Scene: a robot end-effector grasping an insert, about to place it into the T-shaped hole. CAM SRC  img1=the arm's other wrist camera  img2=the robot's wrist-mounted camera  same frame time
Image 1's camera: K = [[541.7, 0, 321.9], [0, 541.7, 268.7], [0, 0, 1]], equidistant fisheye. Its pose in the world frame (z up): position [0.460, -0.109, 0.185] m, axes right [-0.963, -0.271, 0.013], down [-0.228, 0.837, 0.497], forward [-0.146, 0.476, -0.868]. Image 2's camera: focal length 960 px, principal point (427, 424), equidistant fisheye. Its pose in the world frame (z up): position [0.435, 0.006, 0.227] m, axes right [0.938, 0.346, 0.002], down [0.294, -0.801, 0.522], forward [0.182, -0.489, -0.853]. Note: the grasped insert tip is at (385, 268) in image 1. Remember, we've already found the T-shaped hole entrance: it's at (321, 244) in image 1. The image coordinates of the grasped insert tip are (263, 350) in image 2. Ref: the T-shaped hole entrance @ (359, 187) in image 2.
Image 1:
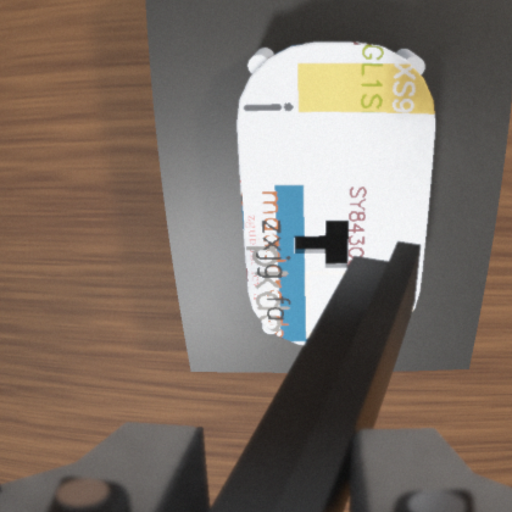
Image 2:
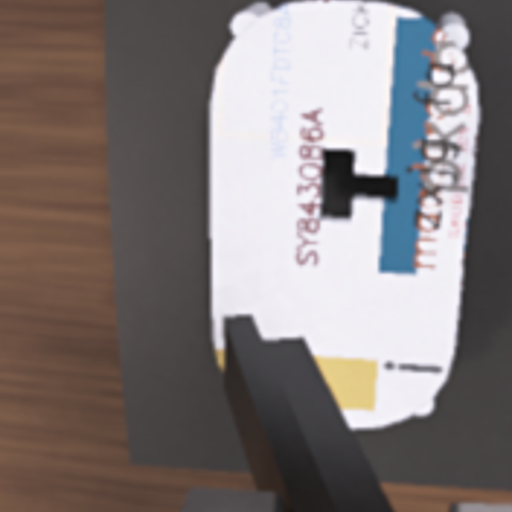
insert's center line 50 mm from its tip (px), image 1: (290, 479)
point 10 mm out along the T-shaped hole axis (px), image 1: (322, 263)
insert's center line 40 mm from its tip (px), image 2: (326, 497)
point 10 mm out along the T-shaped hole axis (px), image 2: (355, 204)
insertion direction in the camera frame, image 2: [0.00, -0.52, 0.85]
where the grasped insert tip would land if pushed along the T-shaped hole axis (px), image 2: (294, 257)
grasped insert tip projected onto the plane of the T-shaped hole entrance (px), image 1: (367, 192)
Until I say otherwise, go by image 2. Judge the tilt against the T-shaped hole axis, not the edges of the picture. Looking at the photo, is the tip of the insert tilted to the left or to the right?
To the left.
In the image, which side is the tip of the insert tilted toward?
Left
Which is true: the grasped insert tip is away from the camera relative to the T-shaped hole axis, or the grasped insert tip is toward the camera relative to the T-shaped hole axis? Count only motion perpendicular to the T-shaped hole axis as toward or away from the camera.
away
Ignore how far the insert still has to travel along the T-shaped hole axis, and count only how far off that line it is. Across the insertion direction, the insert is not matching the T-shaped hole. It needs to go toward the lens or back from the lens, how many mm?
Toward the lens, 16.8 mm.
